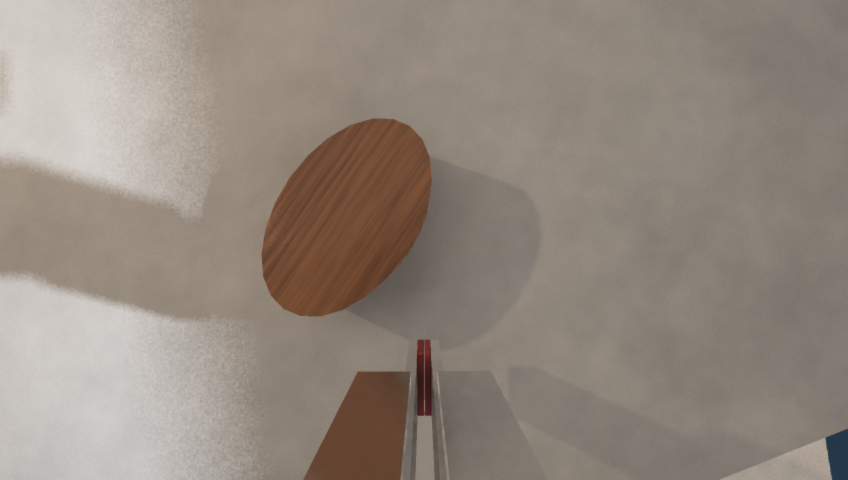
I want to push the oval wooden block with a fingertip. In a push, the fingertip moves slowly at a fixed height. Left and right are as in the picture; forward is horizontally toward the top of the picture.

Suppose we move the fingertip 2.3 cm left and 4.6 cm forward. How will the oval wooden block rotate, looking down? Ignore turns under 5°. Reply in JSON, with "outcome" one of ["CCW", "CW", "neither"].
{"outcome": "neither"}

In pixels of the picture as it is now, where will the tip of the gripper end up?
[362, 243]

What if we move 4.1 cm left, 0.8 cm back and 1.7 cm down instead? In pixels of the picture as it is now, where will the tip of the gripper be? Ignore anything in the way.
[325, 373]

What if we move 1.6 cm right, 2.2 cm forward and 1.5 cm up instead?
[472, 314]

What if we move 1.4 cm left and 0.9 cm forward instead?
[387, 342]

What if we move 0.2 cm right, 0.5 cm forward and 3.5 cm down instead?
[429, 334]
